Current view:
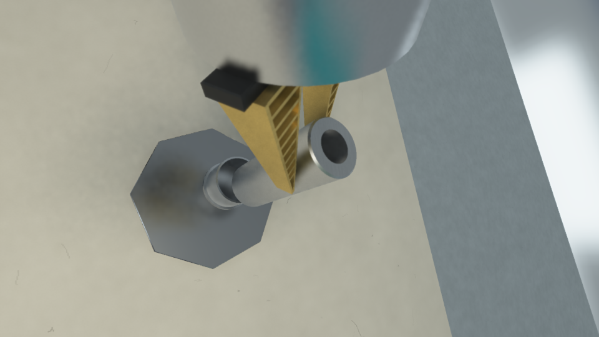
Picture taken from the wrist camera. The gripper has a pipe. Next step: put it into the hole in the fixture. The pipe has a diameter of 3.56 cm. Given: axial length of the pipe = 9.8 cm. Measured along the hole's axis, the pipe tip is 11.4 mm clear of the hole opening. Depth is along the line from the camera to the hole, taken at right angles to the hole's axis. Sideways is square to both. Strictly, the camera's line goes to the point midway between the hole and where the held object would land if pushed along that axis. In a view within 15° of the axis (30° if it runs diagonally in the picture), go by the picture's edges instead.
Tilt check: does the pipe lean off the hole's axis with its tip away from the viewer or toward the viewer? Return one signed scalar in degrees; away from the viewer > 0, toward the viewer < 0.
-3.6
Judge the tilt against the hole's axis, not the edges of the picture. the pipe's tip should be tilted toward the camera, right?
no
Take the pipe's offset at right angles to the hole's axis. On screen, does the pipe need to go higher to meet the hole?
Yes
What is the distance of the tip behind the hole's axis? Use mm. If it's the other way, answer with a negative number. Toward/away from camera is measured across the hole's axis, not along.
3.0
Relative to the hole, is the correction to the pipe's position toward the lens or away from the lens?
Toward the lens
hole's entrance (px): [239, 179]
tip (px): [252, 185]
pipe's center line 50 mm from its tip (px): [286, 169]
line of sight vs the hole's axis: 24.2°
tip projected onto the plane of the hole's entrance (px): [247, 187]
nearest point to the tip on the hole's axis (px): [244, 176]
